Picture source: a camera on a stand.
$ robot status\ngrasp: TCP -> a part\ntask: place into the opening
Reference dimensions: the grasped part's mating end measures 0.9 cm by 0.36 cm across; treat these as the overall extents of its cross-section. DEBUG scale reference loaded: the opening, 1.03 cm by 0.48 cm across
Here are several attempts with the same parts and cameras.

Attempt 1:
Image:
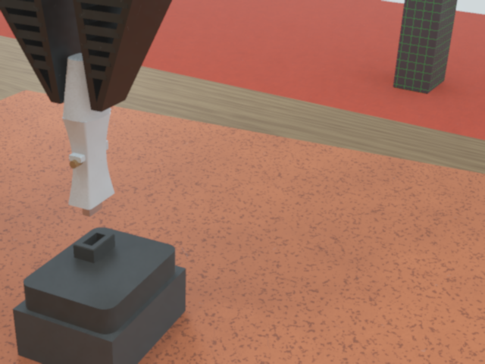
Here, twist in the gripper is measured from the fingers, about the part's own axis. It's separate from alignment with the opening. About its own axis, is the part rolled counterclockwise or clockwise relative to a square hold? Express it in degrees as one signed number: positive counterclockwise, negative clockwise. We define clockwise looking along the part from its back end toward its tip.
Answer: 0

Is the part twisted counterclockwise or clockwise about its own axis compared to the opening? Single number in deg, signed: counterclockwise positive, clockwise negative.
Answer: 0

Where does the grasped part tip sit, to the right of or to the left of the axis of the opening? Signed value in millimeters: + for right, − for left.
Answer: 0.0

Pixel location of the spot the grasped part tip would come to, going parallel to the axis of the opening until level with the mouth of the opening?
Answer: (94, 239)

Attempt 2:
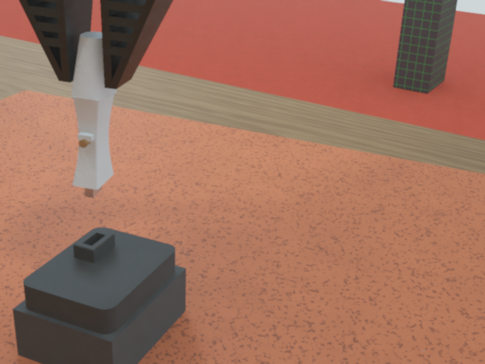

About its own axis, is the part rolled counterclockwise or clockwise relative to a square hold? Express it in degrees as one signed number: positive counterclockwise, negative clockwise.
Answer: 0

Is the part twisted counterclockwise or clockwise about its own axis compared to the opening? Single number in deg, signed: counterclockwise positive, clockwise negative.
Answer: 12

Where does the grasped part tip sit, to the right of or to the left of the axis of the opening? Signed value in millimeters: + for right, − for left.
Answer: 0.7

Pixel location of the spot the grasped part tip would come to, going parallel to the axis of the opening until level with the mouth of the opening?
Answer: (95, 236)

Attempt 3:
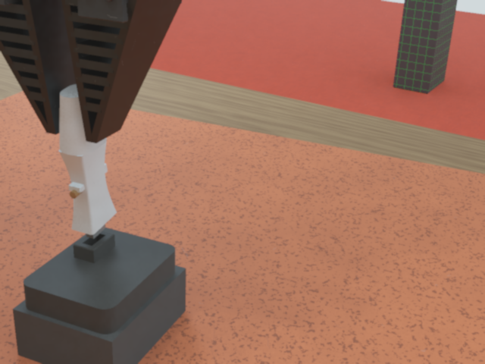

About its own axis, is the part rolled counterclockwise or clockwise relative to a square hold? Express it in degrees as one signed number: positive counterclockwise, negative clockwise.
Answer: 0

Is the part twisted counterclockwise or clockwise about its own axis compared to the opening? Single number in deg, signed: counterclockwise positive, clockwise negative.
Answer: 0

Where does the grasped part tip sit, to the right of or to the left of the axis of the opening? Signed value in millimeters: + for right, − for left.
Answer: 1.0

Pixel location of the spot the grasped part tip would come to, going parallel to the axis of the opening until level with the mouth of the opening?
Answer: (96, 236)

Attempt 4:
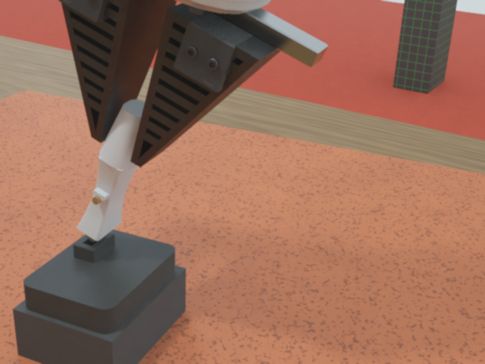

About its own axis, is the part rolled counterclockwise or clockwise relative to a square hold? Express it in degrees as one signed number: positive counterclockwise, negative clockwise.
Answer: 0

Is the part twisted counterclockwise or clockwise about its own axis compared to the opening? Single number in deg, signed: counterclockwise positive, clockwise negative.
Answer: 0

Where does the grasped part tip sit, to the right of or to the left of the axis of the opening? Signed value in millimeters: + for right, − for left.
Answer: 0.8

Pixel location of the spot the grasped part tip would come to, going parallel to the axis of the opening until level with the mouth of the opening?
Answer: (96, 237)

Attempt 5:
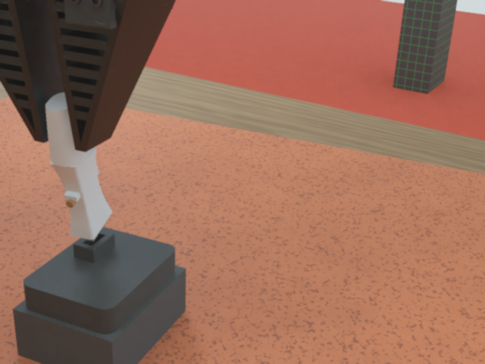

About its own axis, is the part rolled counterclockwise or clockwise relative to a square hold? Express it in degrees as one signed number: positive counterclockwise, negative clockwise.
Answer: 7

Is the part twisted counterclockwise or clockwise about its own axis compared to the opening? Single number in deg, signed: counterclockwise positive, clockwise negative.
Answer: 7

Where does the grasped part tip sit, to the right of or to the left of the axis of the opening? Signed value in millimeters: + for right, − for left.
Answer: 0.2

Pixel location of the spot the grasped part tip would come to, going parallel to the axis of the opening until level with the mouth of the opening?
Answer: (94, 239)
